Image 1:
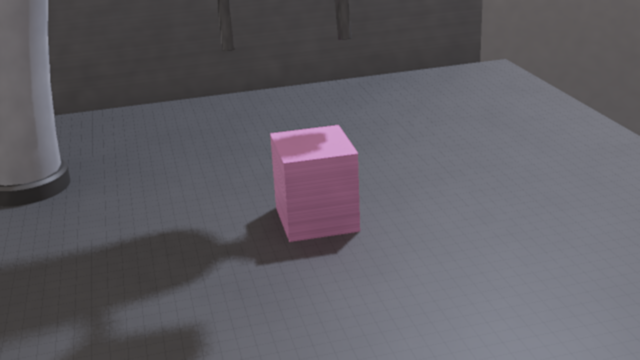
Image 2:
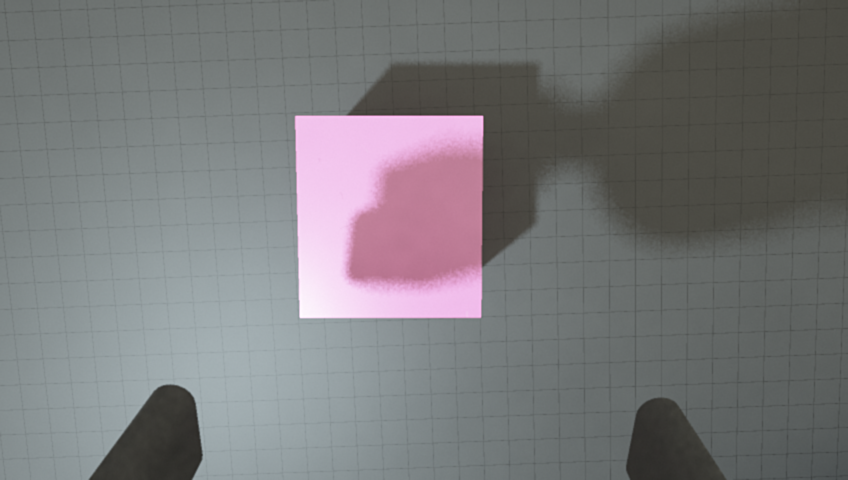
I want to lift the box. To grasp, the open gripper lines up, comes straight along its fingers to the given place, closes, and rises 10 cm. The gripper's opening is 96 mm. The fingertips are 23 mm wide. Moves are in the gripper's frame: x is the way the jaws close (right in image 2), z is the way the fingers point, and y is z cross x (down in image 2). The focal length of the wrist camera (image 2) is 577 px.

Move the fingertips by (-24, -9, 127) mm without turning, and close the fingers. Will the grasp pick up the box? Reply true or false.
true
